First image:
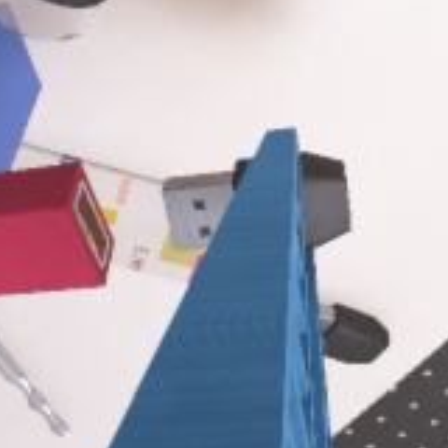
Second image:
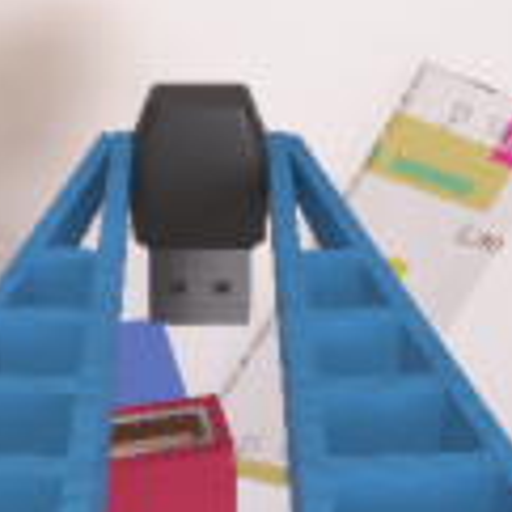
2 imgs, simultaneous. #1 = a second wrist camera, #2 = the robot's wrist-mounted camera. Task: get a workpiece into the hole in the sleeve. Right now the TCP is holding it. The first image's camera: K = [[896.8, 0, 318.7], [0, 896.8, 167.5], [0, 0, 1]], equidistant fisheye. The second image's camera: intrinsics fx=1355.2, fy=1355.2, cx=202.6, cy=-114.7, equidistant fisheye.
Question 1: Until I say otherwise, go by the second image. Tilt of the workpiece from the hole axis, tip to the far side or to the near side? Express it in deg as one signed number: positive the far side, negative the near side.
-2
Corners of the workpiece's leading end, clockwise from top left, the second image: (150, 304), (249, 304), (250, 326), (148, 325)
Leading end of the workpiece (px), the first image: (170, 214)
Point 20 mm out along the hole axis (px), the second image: (142, 298)
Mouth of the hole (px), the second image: (150, 432)
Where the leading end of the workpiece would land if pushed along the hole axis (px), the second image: (201, 375)
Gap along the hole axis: 9.5 mm
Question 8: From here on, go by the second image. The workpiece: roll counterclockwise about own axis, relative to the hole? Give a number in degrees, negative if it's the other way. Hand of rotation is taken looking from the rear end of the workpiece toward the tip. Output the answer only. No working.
-12
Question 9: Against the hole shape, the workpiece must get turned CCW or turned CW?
CCW
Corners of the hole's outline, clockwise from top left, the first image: (82, 185), (107, 241), (102, 263), (76, 207)
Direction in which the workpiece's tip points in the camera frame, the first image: [-0.99, 0.11, 0.06]
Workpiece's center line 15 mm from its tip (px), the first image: (258, 205)
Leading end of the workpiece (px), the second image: (199, 315)
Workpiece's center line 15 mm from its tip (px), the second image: (199, 209)
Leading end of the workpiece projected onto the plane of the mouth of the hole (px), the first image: (116, 220)
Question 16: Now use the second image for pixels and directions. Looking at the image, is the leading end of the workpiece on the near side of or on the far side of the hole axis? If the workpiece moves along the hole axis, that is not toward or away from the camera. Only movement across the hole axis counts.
Far side
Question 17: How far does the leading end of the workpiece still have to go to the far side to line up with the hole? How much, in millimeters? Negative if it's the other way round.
-10.3
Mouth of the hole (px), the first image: (92, 225)
